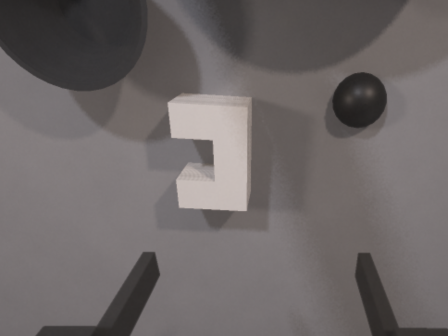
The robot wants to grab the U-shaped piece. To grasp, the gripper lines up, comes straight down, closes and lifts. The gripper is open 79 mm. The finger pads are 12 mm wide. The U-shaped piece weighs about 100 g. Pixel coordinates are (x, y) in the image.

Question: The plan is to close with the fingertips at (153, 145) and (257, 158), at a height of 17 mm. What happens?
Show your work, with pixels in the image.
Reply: Way in: clear.
The fingers overlap it by 17 mm from their tips.
Width at the pads: 22 mm
Once gripped, the pads press on it head-on.
Weight: about 100 g
Center of mass: (219, 153), 11 mm horizontally from the middle of where it's gripped
The pads can hold that.
Answer: It's held firmly, and lifts cleanly.
